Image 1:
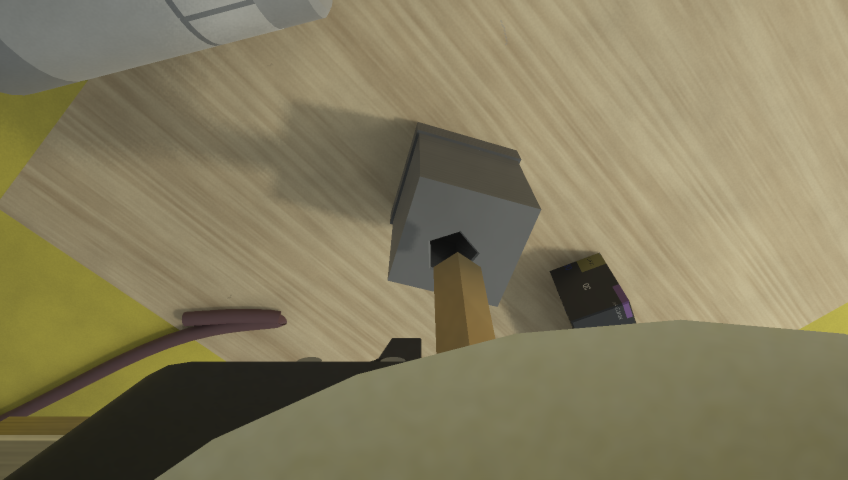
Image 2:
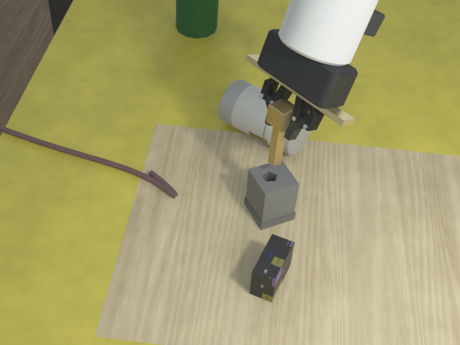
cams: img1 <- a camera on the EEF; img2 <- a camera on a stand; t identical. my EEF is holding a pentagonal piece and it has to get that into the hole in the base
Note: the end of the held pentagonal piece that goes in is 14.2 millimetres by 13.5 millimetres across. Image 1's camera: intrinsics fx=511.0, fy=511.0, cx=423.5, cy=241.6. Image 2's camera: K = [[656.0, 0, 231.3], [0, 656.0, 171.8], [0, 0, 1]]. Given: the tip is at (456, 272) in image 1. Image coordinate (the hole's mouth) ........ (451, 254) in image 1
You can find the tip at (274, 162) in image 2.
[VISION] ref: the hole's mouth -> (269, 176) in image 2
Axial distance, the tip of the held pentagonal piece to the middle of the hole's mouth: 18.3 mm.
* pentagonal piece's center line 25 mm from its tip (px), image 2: (277, 143)
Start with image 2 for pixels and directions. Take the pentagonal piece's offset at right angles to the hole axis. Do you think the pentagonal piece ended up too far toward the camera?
No
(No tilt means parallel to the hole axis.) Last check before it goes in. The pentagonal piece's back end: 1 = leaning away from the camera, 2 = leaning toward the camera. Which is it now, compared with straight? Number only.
1
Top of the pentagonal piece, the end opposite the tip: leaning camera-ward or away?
Away
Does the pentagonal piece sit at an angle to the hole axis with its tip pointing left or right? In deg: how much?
1 deg left
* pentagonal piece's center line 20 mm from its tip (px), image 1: (461, 310)
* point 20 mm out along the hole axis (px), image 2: (271, 162)
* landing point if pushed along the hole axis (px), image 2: (272, 174)
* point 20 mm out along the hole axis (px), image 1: (455, 287)
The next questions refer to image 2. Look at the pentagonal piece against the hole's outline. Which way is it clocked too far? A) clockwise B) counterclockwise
B
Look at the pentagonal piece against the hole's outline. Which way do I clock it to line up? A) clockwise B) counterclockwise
A
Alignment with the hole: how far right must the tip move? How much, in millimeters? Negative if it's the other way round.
-3.3
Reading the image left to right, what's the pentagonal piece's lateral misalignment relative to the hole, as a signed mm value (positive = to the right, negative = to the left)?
+3.3 mm
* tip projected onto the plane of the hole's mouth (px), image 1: (453, 242)
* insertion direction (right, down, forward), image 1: [-0.01, -0.49, 0.87]
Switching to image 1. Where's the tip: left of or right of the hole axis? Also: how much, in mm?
1.0 mm right
